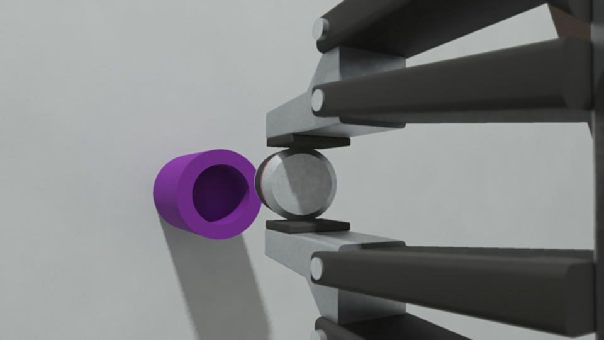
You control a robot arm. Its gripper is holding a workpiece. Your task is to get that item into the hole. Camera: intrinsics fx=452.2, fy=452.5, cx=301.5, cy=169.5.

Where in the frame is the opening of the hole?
(221, 194)

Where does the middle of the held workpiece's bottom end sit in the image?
(283, 182)

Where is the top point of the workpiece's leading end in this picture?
(284, 157)

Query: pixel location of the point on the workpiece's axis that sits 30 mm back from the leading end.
(300, 183)

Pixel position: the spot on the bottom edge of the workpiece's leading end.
(282, 206)

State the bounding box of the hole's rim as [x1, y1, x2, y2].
[192, 164, 249, 224]

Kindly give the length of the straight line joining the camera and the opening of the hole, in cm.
18.5 cm

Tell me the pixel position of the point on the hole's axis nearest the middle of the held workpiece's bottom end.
(262, 196)

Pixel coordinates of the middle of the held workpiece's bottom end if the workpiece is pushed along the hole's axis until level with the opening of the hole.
(240, 181)

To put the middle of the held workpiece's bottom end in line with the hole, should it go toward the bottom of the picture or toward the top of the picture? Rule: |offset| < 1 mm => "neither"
down

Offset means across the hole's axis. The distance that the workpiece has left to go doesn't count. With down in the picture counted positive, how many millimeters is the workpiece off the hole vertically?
-5 mm

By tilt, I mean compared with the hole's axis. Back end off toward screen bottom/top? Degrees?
Toward screen bottom, 2°

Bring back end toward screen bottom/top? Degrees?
Toward screen top, 2°

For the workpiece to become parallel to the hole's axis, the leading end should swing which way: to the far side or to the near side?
near side

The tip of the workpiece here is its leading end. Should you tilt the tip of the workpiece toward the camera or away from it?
toward

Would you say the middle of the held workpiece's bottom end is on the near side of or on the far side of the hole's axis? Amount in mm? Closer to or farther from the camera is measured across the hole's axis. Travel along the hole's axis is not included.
far side, 8 mm

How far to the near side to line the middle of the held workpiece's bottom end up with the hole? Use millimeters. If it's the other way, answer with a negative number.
8
